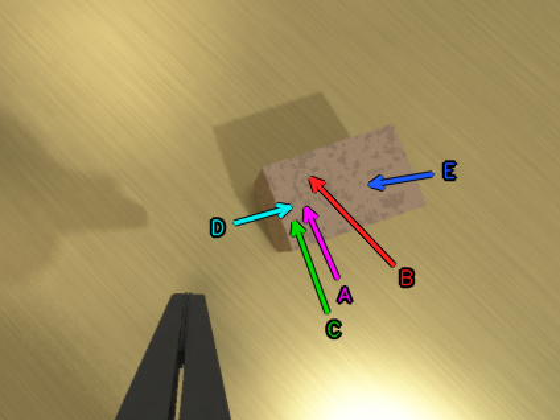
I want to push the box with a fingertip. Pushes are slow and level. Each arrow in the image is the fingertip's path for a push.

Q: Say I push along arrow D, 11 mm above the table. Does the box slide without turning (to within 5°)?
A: Yes.
